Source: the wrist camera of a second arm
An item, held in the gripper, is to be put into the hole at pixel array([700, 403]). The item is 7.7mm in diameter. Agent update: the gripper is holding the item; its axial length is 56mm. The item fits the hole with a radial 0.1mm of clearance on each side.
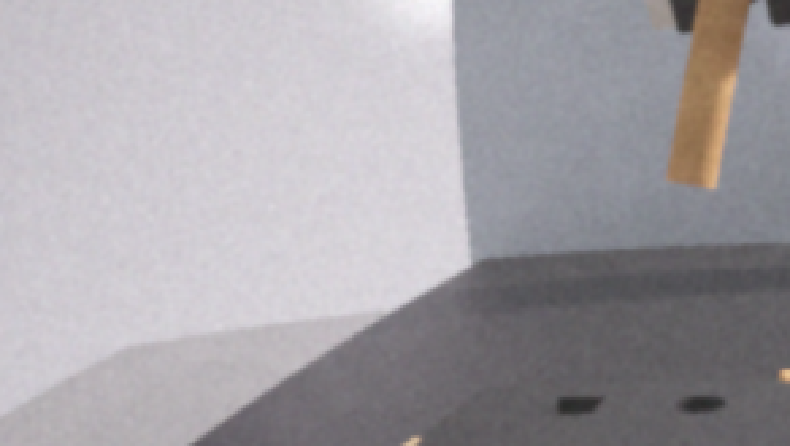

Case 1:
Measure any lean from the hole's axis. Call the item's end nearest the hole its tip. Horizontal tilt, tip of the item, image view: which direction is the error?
Left
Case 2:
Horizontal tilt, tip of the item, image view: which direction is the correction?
Right
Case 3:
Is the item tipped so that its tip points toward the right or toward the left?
Its tip points toward the left.
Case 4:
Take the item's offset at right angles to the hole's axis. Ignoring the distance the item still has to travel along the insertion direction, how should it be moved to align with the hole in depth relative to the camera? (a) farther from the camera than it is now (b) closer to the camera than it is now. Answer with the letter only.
b
